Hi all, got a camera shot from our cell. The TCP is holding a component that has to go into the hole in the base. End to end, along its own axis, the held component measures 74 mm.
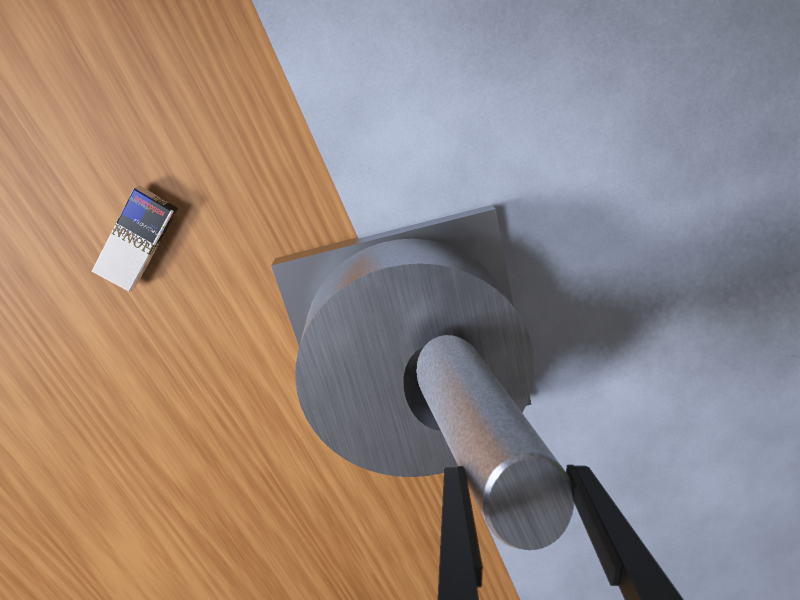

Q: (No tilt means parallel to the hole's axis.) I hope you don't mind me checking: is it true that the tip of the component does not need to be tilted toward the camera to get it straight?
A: Yes
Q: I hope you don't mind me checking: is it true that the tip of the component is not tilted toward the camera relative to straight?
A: No
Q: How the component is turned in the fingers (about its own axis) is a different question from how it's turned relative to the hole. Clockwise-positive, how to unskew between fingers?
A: +23°
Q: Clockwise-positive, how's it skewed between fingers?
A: -23°
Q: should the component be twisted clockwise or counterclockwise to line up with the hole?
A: clockwise
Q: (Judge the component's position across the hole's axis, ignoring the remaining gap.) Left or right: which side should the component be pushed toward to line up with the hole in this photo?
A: left
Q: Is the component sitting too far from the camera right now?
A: No
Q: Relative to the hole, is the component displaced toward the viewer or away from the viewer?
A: Toward the viewer
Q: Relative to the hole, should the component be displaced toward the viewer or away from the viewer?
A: Away from the viewer
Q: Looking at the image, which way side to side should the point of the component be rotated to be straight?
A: Right
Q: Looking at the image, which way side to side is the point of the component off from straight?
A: Left
